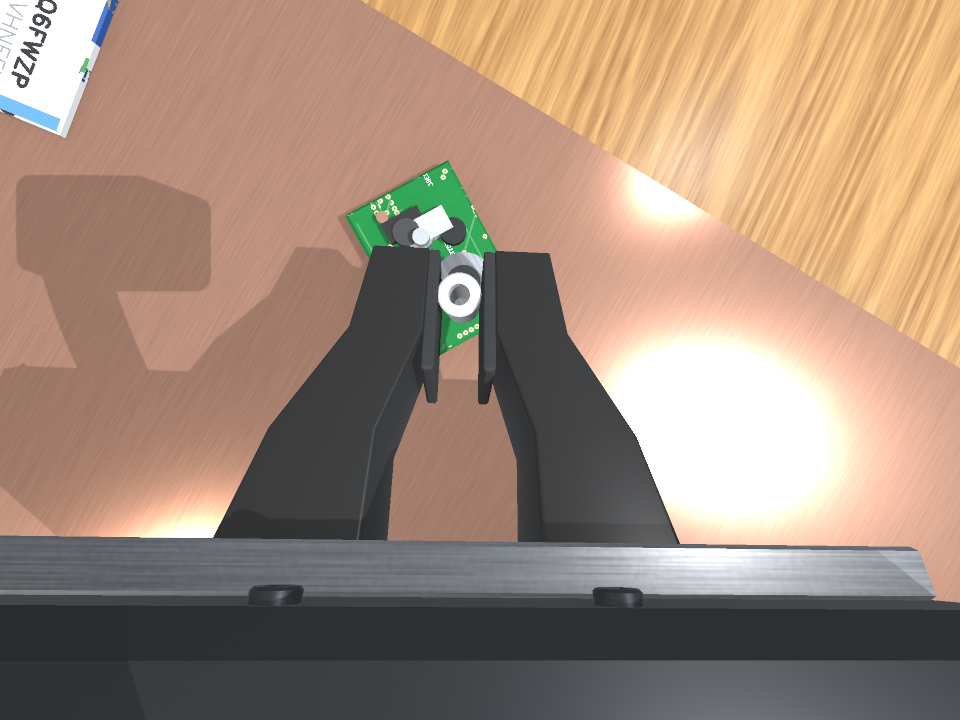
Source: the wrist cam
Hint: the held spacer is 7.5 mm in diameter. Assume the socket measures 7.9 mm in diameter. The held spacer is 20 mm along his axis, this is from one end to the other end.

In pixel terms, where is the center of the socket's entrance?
(463, 281)

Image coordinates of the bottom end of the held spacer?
(462, 305)

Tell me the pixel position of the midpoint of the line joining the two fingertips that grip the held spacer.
(461, 277)

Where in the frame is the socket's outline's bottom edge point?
(463, 299)

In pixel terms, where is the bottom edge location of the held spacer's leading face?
(462, 322)

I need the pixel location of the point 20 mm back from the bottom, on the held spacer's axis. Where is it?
(459, 294)

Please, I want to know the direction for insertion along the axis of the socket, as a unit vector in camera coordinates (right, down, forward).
[-0.05, -0.03, 1.00]

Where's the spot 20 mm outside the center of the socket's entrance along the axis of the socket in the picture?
(464, 265)

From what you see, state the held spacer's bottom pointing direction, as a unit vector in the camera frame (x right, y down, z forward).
[-0.01, -0.04, 1.00]

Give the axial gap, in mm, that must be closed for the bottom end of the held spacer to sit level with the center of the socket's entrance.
Hard to tell when looking along the axis: about 5 to 16 mm. A side view would help.

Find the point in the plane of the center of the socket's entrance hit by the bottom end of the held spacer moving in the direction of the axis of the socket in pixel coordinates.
(462, 308)

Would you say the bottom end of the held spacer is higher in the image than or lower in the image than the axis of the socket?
Lower

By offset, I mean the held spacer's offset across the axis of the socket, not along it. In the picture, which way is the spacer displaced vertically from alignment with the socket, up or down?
Down

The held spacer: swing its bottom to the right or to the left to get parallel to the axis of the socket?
Left

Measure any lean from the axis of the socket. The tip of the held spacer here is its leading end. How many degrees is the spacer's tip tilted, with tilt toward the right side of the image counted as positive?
1.8°
